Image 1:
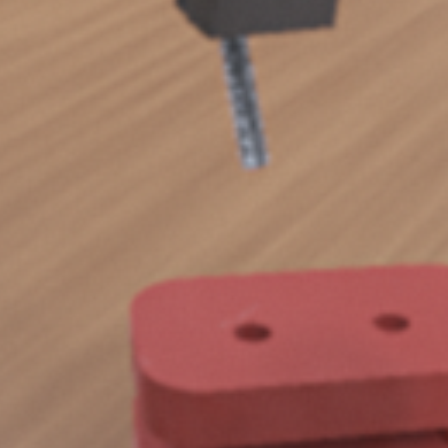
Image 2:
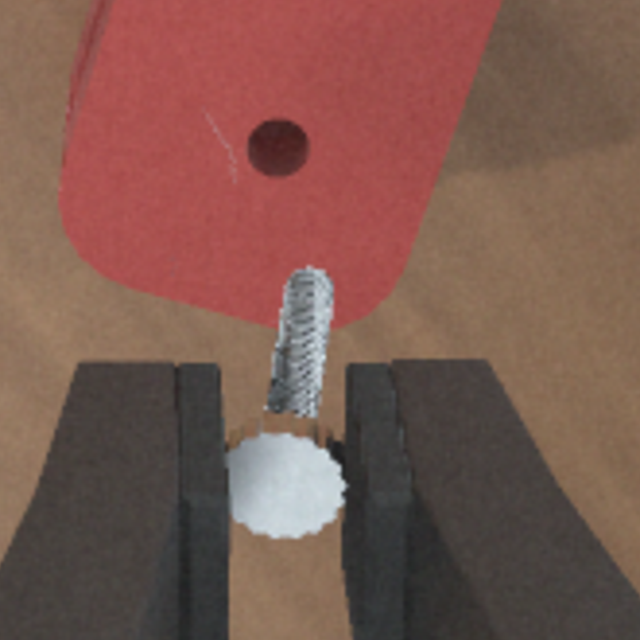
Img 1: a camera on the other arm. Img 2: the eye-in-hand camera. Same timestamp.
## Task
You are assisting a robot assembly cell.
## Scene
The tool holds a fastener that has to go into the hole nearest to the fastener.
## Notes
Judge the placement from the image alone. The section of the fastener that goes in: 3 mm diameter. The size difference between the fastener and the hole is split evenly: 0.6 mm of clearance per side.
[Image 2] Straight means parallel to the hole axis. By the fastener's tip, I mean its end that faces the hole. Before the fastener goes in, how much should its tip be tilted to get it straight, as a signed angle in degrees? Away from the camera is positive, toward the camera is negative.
+8°

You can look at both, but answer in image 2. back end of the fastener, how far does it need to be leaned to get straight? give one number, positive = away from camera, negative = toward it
-8°

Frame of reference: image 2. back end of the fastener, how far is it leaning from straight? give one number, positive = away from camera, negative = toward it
+8°

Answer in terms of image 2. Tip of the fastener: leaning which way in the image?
Right

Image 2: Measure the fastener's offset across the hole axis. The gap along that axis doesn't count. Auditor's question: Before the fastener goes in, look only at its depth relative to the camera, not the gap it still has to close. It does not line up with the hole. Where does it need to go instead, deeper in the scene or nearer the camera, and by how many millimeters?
Nearer the camera, 1 mm

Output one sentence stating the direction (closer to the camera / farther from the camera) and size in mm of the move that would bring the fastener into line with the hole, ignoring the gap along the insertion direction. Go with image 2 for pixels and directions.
Move it 1 mm closer to the camera.

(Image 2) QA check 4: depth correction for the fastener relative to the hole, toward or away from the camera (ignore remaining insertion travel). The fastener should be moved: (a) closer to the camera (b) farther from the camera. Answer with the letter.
a

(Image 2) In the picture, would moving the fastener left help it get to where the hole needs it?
Yes
